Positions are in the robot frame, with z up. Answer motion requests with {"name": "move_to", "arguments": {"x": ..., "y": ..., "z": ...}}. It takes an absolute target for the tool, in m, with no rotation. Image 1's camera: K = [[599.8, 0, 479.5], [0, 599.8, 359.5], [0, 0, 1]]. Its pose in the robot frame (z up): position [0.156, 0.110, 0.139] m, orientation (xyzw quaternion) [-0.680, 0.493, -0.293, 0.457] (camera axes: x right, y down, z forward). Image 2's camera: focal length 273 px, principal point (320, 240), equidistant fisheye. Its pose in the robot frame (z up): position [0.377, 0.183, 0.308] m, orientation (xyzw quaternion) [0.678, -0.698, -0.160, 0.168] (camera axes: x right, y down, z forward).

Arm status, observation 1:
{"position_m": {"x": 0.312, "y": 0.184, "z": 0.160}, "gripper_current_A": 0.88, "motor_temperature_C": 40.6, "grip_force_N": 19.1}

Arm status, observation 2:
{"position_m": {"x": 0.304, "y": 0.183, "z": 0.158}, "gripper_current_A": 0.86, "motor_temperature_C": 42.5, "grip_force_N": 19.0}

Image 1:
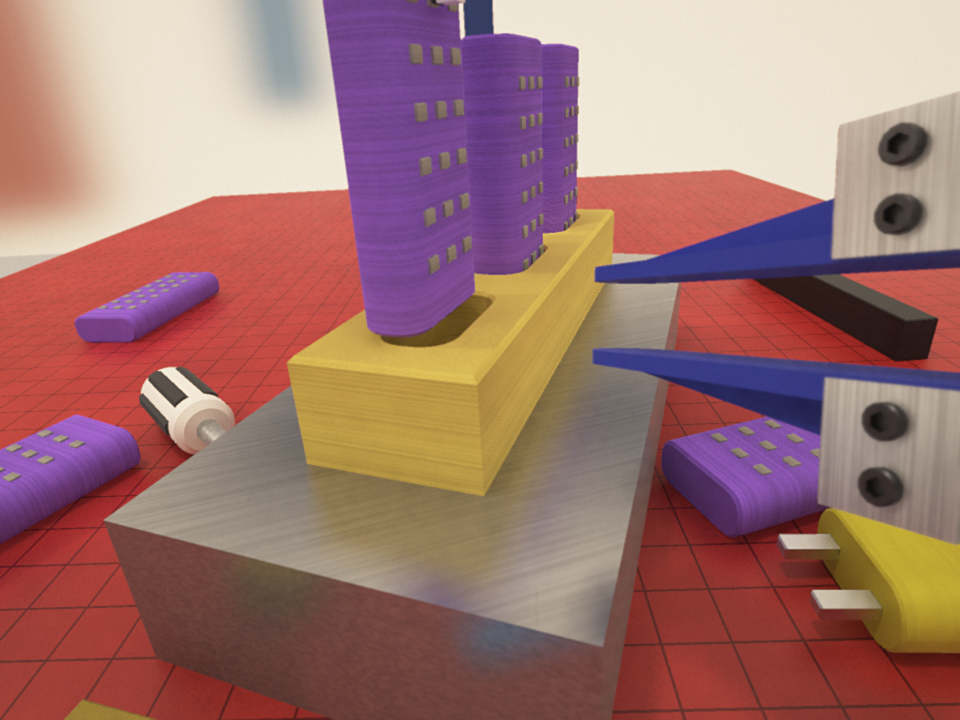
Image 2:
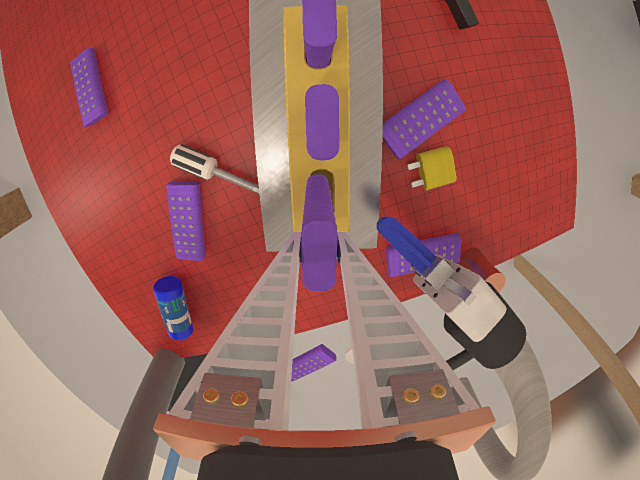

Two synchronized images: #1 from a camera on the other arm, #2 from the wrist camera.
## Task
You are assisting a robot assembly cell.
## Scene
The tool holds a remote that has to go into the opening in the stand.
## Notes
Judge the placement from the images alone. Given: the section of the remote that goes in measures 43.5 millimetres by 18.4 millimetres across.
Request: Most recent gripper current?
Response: 0.86 A
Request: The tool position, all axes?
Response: {"x": 0.304, "y": 0.183, "z": 0.158}
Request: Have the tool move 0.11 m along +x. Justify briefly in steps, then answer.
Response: Now at {"x": 0.304, "y": 0.183, "z": 0.158}
Move by {"x": 0.110, "y": 0.000, "z": 0.000}
x: 0.304 + 0.110 = 0.414
y: 0.183 + 0.000 = 0.183
z: 0.158 + 0.000 = 0.158
Final answer: {"name": "move_to", "arguments": {"x": 0.414, "y": 0.183, "z": 0.158}}
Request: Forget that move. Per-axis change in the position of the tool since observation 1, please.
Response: {"x": -0.008, "y": -0.001, "z": -0.002}
